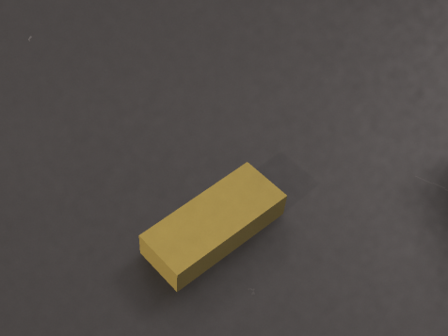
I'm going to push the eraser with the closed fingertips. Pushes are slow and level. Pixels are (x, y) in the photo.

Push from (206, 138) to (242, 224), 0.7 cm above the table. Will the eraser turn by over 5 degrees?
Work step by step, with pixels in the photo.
In the photo, it goes mostly down.
The center of mass is at (213, 224).
The push's line passes right of the center of mass.
Pushing down, right of the center of mass, turns it clockwise.
Answer: Yes
